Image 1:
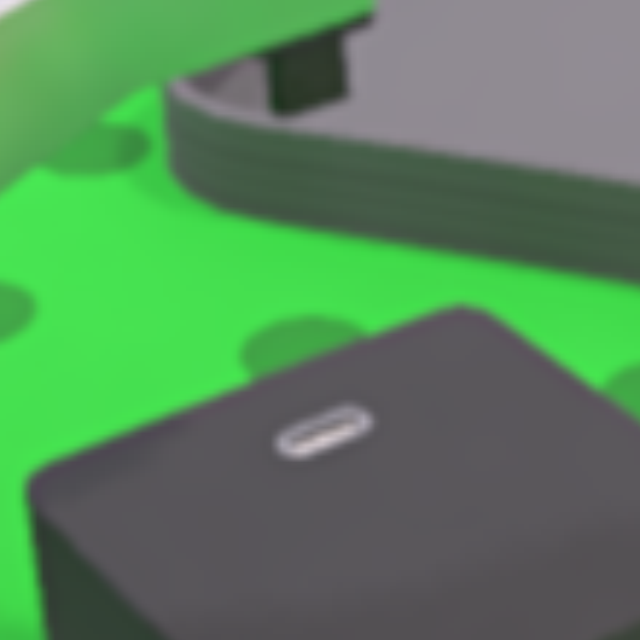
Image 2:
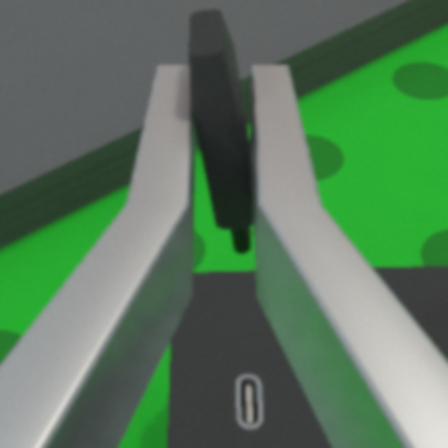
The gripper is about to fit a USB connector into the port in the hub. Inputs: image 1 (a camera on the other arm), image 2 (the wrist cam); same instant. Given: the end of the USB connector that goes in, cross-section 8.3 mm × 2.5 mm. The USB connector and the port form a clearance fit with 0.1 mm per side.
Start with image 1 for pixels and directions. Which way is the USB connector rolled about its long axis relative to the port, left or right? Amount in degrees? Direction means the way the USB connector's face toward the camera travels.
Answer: 1 degree left
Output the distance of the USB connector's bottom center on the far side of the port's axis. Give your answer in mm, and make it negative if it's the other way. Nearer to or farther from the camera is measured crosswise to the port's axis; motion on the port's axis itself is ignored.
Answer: +0.1
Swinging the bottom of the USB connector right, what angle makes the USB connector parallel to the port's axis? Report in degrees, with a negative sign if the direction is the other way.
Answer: -3
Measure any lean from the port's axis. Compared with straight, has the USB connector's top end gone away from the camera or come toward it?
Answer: Away
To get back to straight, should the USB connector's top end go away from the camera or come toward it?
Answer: Toward
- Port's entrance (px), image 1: x=323, y=432
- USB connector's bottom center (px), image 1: x=310, y=107
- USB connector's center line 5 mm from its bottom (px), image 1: x=305, y=56
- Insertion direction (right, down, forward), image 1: [0.01, 0.72, 0.69]
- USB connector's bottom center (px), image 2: x=242, y=233
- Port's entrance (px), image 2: x=249, y=400
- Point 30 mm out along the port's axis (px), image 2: x=243, y=266
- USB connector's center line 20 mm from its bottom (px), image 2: x=221, y=120
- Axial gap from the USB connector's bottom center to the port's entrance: 36.4 mm
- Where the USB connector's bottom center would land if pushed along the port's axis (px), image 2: x=249, y=400
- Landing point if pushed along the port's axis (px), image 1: x=324, y=431
